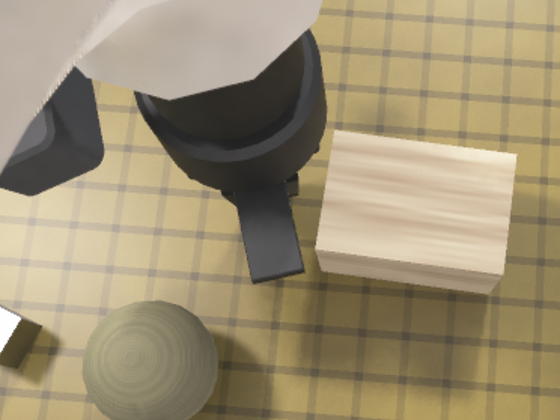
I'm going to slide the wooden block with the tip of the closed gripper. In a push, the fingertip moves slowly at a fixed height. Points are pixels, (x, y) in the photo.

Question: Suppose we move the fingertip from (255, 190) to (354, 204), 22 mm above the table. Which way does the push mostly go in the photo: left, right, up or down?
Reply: right

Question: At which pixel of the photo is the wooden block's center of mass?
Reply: (414, 215)

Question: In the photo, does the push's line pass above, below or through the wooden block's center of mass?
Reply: Through it

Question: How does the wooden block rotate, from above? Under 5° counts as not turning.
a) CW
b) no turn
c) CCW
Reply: b
